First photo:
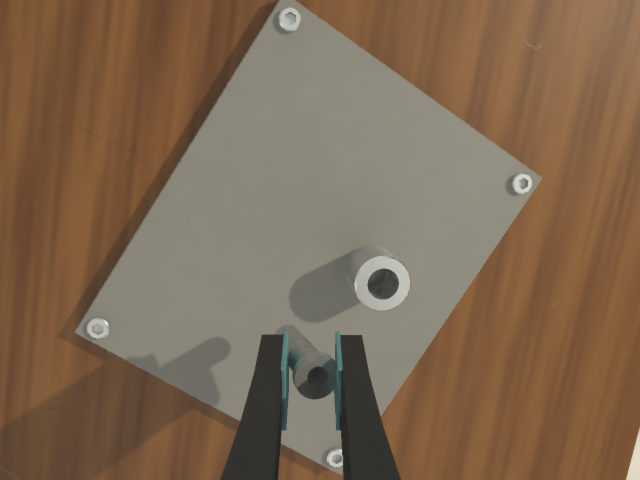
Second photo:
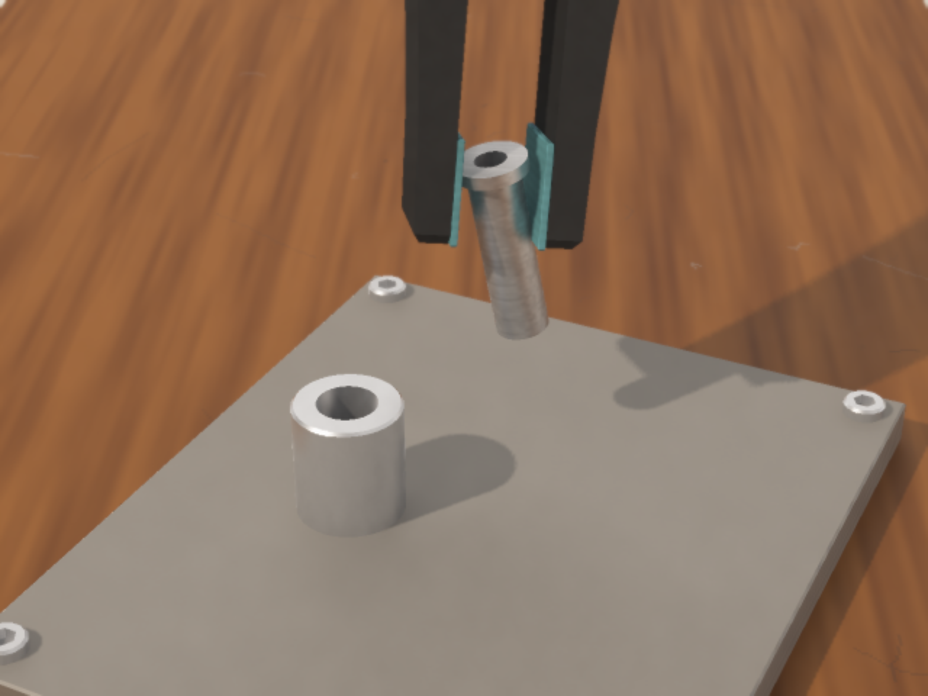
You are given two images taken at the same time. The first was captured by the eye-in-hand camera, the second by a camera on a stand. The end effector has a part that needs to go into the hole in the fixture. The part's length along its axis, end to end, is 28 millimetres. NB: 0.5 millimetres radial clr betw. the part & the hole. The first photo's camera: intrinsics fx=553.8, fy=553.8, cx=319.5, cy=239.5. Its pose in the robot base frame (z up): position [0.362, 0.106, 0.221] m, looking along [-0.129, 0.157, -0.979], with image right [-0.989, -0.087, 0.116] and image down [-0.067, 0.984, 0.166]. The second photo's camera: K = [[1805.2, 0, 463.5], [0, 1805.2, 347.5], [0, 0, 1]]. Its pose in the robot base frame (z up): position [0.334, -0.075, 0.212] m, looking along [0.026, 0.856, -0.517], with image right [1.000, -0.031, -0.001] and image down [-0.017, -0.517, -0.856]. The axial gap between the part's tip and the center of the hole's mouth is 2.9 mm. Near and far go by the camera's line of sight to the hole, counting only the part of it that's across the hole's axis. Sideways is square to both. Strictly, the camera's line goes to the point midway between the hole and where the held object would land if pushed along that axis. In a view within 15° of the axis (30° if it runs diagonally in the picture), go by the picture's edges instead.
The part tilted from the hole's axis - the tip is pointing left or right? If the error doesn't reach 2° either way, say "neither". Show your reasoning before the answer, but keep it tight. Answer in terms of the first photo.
Tip at (287, 338)
20 mm back along its center line: (307, 364)
If it were straight, that would be at (292, 366)
The difference has a component of 14.4 px right
At about 4.19 px/mm, that's 14.4 / 4.19 = 3.4 mm
Its rear end leans asin(3.4 / 20) = 10° that way, so its tip points left
So: left
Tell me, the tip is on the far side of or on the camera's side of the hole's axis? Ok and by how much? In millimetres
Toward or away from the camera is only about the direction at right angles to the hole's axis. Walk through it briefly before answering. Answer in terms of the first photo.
The first photo: tip at (287, 338), hole at (383, 284)
The second photo: tip at (522, 324), hole at (347, 402)
Let g be the gap along the axis, d the offset away from the first photo's camera, and s the offset to the right in the first photo
s ≈ -30.5 mm
In the first photo it looks -6.8 mm out along the axis: 0.33 g + 0.9 d + 0.28 s = -6.8
In the second photo it looks 10.5 mm out along the axis: 0.84 g + 0.48 d - 0.25 s = 10.5
Solving: g = 2.9 mm, d = 0.9 mm
So: far side, 0.9 mm
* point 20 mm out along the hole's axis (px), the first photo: (401, 304)
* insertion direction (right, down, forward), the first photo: [-0.12, -0.17, 0.98]
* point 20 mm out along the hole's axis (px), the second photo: (342, 279)
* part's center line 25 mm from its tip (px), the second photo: (494, 178)
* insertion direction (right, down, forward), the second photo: [0.00, 0.86, 0.52]
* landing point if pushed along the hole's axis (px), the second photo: (522, 341)
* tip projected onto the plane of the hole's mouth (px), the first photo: (287, 334)
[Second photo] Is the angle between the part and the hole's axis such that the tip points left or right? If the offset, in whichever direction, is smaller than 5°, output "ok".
right
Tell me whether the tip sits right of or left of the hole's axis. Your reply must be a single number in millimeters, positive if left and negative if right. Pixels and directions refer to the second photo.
-25.7
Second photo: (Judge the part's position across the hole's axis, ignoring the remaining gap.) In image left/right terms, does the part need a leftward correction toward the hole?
Yes
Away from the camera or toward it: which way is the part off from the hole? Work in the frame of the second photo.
away
